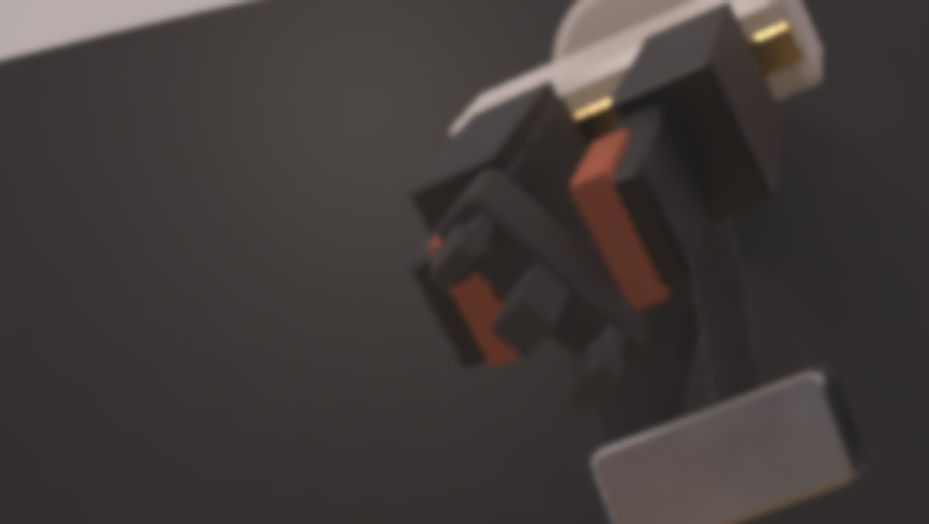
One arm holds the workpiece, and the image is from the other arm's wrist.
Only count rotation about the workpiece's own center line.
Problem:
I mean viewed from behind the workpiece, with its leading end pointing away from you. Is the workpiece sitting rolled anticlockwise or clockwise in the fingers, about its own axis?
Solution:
clockwise
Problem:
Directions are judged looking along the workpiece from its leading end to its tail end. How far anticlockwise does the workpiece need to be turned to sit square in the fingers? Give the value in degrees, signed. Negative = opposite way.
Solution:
-24
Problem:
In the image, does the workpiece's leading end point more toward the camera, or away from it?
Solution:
toward
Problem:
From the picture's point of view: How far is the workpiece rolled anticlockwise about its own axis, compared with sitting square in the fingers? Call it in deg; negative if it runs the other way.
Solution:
24
